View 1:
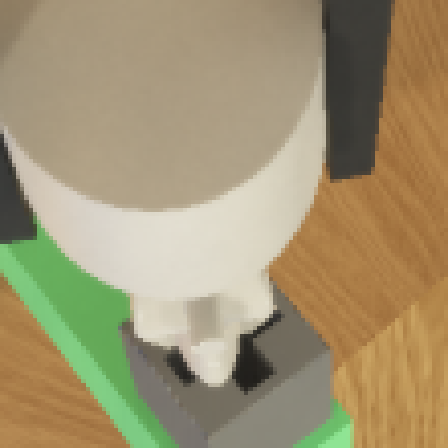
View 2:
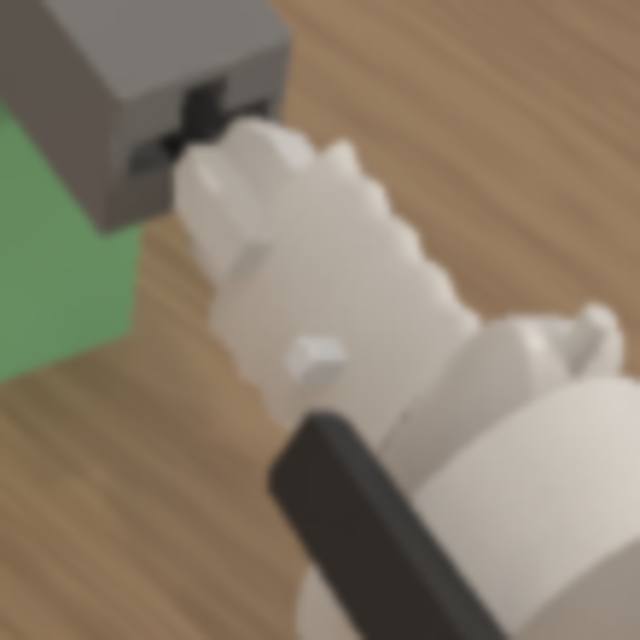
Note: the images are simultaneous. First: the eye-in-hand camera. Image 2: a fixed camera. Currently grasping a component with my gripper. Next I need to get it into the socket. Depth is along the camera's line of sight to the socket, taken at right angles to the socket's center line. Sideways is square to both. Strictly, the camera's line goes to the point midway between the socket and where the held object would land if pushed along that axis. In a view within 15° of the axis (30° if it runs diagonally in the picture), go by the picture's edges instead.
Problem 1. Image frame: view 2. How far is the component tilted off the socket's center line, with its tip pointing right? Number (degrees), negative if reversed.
1
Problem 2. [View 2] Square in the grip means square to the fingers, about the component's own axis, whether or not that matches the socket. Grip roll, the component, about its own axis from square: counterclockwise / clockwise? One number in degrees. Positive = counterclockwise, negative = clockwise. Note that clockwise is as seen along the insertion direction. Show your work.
Across its tip, its midline runs from (195, 199) to (248, 119)
Square in the fingers, that would run from (195, 199) to (248, 119)
So it's rolled about 0°
Answer: 0
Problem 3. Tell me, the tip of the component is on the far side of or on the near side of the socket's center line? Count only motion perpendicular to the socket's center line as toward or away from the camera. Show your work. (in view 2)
View 2: tip at (221, 159), socket at (198, 139)
View 1: tip at (206, 328), socket at (224, 337)
Let g be the gap along the axis, d the offset away from view 2's camera, and s the offset to the right in view 2
s ≈ 0.6 mm
In view 2 it looks 3.0 mm out along the axis: 0.82 g + 0.57 d = 3.0
In view 1 it looks -2.1 mm across the axis (right is positive): -0.85 d - 0.52 s = -2.1
Solving: g = 2.2 mm, d = 2.1 mm
Answer: Far side
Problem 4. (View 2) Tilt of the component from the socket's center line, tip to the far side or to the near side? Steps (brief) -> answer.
If it were straight, the component would be seen about 55° from end-on
It's seen about 57° from end-on
Its rear end leans 57 - 55 = 2° to the far side, so its tip points to the near side
Answer: Near side
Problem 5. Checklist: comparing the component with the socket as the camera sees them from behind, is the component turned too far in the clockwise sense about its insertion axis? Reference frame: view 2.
Yes
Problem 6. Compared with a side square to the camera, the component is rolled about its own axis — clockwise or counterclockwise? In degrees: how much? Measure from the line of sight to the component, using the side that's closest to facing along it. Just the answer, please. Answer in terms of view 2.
Counterclockwise, 35°
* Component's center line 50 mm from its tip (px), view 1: (167, 125)
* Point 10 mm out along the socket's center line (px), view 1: (219, 306)
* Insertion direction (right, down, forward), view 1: [0.07, 0.48, 0.87]
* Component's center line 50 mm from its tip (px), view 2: (480, 518)
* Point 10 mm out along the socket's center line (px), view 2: (249, 204)
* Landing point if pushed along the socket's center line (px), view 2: (210, 145)
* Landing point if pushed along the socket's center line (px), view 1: (207, 335)
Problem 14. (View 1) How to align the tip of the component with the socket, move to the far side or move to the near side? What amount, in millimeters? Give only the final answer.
Near side, 0.7 mm
